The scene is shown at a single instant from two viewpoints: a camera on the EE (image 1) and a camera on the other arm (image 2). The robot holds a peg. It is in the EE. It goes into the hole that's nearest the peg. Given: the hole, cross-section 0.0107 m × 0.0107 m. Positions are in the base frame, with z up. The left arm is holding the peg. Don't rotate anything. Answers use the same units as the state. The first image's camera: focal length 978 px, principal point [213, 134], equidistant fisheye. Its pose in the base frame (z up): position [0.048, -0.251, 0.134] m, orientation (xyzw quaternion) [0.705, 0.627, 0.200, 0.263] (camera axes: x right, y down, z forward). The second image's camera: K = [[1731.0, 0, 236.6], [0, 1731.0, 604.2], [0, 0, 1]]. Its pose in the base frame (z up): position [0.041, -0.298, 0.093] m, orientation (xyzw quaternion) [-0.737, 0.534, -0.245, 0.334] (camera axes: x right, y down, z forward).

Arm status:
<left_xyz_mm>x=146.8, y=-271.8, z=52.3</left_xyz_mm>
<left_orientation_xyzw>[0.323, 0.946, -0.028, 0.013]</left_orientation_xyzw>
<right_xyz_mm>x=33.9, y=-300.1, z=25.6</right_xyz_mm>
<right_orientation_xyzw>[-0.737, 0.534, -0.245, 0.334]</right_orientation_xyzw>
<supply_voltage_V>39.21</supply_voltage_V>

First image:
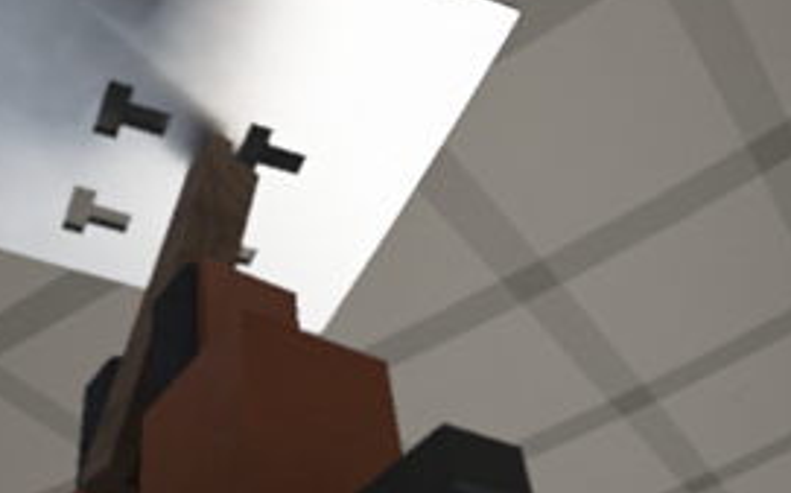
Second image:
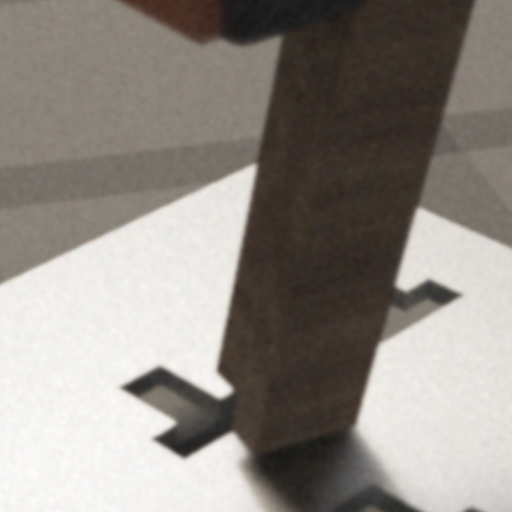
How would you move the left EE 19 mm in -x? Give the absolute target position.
x=127.8, y=-271.8, z=52.3
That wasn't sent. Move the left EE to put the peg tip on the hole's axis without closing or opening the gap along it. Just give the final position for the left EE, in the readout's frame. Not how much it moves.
x=146.7, y=-265.1, z=52.3
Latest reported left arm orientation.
[0.323, 0.946, -0.028, 0.013]
